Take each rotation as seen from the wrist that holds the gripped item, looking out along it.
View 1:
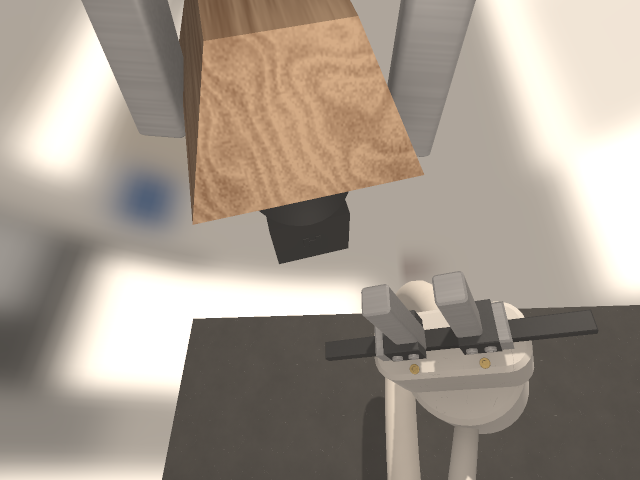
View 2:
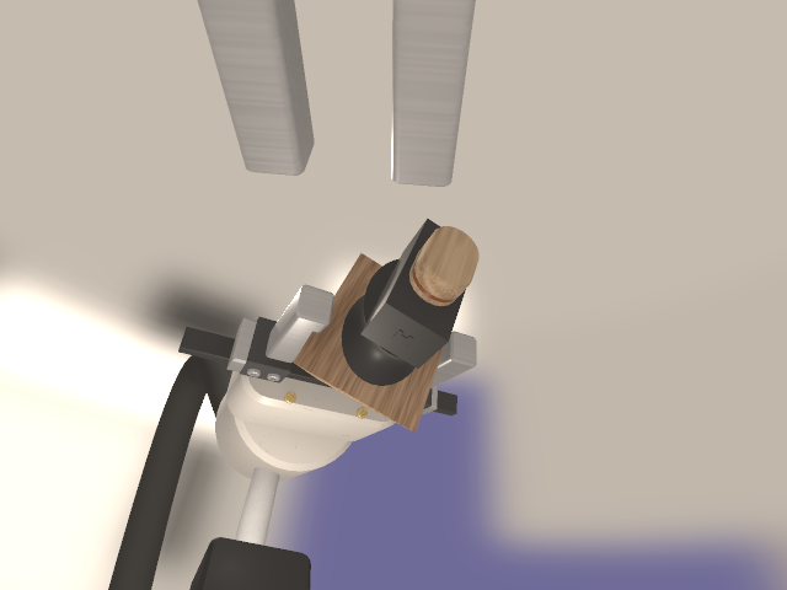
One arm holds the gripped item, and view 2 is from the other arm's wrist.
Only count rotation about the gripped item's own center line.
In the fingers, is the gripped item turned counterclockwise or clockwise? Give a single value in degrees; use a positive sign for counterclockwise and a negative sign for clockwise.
19
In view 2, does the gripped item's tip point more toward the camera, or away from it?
Toward
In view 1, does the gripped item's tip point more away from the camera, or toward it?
Away
